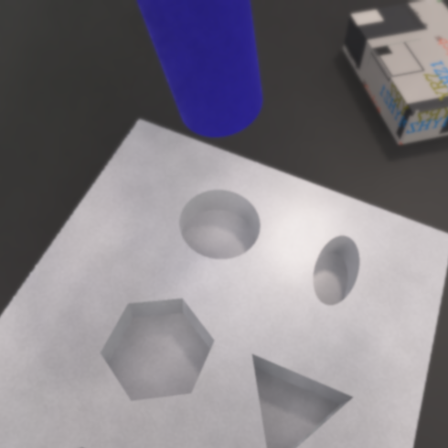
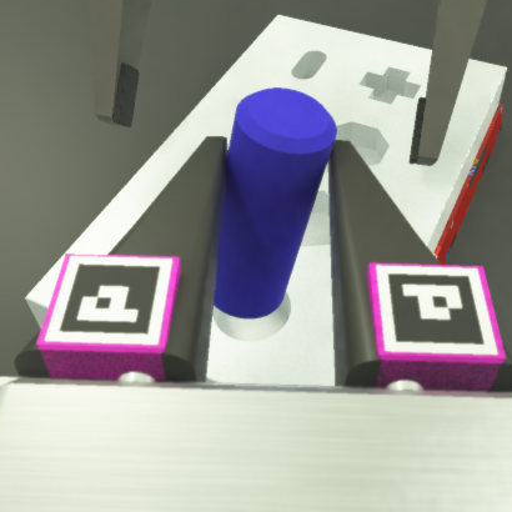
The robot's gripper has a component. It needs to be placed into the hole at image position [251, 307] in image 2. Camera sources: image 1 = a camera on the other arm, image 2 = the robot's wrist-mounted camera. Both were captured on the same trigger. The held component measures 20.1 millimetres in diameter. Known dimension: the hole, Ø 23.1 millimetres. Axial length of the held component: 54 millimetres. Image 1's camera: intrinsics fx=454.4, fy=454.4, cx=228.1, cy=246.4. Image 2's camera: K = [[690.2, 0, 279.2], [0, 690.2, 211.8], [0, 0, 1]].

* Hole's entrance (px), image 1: (220, 223)
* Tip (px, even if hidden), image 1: (222, 108)
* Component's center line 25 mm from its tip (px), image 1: (200, 20)
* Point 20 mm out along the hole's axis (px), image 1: (224, 180)
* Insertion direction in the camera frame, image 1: [-0.07, 0.47, 0.88]
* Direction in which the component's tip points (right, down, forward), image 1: [0.16, 0.41, 0.90]
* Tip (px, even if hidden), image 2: (243, 290)
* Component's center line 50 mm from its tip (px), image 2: (284, 129)
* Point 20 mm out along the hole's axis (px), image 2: (246, 264)
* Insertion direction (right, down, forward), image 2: [0.04, 0.68, 0.73]
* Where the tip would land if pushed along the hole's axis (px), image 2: (251, 353)
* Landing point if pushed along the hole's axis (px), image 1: (216, 179)
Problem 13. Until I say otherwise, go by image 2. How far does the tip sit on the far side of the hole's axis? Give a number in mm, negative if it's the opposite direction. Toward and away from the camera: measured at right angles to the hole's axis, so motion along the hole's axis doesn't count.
-15.1
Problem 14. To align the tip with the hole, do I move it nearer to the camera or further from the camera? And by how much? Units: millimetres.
Further, 15.1 mm
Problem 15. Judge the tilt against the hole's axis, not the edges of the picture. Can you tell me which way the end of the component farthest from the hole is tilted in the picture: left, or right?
Right
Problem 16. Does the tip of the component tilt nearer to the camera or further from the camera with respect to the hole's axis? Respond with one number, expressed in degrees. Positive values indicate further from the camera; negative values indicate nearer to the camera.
-1.4
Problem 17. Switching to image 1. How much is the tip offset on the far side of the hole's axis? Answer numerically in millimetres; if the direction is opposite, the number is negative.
15.0
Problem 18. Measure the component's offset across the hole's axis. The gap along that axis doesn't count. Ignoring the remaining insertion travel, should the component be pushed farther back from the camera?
No.
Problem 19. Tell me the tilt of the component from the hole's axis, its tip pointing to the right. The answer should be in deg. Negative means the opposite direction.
13.1
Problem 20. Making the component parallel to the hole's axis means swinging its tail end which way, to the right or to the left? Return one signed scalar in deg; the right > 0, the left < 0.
13.1
